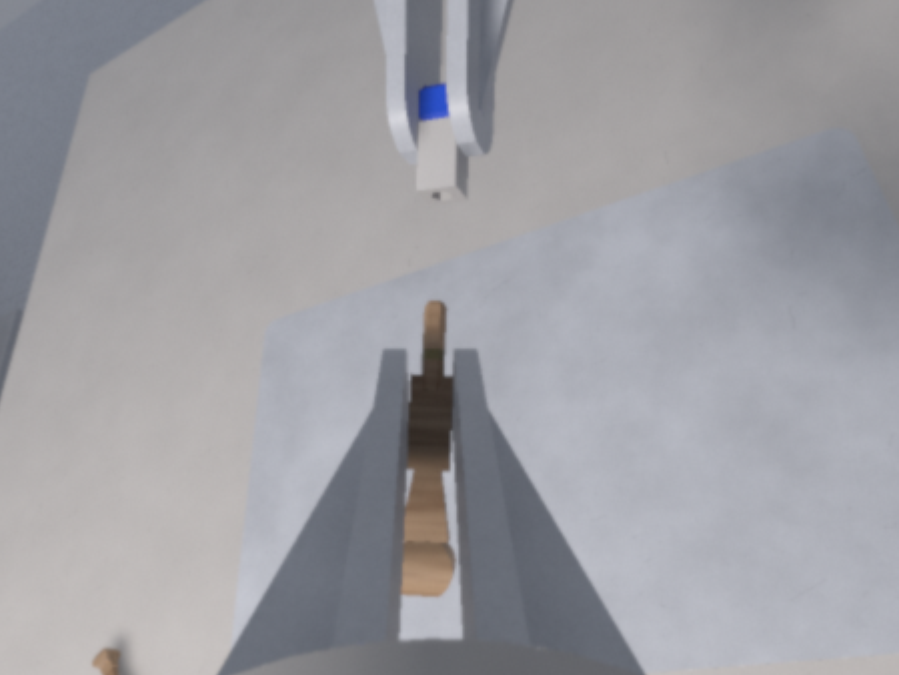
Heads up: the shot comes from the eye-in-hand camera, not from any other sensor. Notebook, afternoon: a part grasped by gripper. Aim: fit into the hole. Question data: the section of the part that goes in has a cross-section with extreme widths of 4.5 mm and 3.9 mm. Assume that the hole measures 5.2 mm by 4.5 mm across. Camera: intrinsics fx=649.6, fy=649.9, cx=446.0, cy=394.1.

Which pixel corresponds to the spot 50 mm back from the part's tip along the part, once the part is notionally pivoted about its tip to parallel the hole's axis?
x=430, y=564
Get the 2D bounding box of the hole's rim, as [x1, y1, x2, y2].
[431, 191, 453, 200]
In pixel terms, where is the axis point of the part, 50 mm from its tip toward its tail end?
x=423, y=563
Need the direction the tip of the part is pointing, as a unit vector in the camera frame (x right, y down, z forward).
[0.04, -1.00, 0.07]
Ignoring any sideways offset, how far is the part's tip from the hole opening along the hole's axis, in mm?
26.4 mm
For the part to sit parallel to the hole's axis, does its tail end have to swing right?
Yes
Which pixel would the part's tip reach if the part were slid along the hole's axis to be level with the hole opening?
x=438, y=171
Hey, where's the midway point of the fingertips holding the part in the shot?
x=430, y=377
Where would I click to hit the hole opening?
x=442, y=196
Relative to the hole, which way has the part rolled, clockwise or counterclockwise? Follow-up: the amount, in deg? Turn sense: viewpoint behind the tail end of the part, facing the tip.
Can't tell exactly from this view: somewhere between 51° clockwise and 10° clockwise. I'd look again from closer, or from another side.
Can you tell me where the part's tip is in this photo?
x=435, y=302
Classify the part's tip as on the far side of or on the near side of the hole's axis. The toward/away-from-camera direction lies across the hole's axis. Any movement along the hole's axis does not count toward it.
Near side
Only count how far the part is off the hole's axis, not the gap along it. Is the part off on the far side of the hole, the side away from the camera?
No
